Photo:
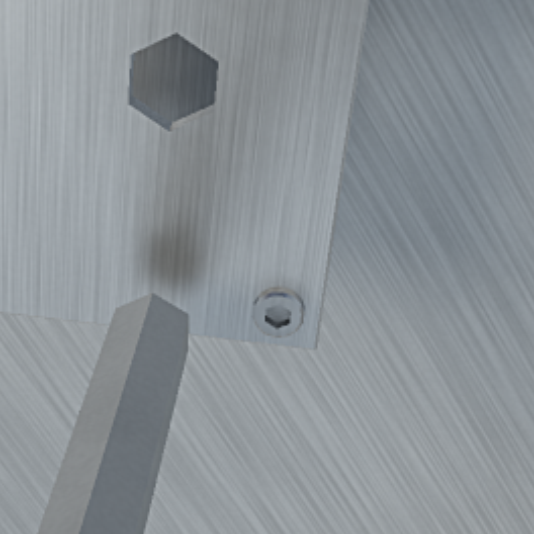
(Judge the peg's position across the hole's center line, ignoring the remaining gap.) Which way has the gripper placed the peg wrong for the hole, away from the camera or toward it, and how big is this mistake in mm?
Away from the camera, 27 mm.
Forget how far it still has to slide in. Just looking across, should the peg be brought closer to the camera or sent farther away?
closer
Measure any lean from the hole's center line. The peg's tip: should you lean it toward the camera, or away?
away
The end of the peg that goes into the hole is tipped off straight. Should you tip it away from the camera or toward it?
away
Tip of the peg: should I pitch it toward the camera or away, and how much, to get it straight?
Away, 2°
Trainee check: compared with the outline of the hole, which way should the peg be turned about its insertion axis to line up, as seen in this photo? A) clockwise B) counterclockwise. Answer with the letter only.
A
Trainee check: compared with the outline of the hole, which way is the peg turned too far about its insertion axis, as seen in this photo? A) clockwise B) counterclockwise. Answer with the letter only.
B
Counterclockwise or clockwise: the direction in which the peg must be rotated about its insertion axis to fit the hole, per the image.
clockwise
